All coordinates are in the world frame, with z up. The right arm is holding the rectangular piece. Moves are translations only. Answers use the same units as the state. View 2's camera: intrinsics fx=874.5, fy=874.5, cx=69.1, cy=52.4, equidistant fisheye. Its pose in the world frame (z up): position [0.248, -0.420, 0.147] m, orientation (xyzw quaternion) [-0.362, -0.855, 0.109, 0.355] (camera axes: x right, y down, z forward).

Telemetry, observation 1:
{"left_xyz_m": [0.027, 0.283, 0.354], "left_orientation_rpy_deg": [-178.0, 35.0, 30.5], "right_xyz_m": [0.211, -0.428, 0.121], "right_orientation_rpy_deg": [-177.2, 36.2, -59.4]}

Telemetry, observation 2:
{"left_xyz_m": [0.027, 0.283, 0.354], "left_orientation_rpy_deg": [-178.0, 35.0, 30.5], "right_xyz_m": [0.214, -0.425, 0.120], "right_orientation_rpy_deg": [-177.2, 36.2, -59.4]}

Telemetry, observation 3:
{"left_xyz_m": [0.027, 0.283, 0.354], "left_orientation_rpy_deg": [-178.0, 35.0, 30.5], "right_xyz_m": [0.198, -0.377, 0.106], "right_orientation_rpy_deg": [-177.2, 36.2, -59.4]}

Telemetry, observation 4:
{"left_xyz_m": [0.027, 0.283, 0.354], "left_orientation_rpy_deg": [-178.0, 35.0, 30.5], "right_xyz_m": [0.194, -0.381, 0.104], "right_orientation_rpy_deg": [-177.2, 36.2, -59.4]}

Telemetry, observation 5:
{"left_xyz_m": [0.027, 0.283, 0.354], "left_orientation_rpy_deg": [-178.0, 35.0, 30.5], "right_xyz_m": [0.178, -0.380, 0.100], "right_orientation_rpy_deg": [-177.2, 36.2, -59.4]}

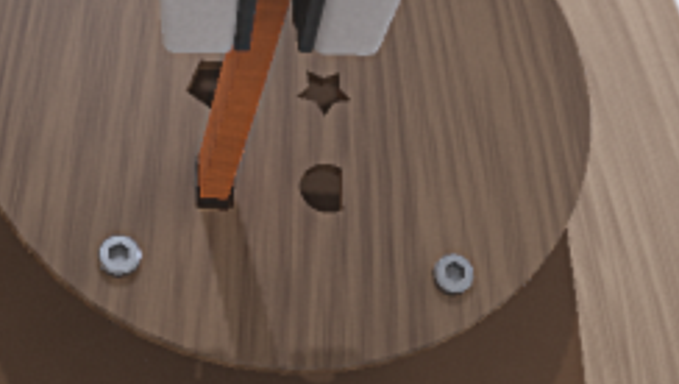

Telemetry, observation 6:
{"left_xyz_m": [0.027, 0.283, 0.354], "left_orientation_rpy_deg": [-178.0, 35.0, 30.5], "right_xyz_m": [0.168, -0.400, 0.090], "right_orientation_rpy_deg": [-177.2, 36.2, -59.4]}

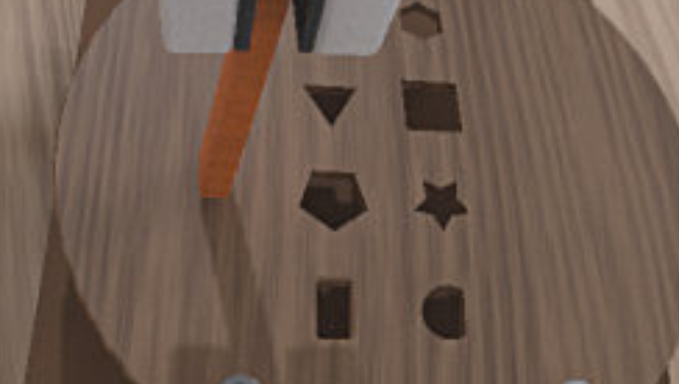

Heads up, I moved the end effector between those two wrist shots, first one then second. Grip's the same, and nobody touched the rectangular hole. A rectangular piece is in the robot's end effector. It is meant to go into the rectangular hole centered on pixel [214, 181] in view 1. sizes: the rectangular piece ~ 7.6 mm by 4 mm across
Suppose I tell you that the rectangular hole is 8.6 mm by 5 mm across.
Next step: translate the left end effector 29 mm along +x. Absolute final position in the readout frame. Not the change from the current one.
[0.056, 0.283, 0.354]
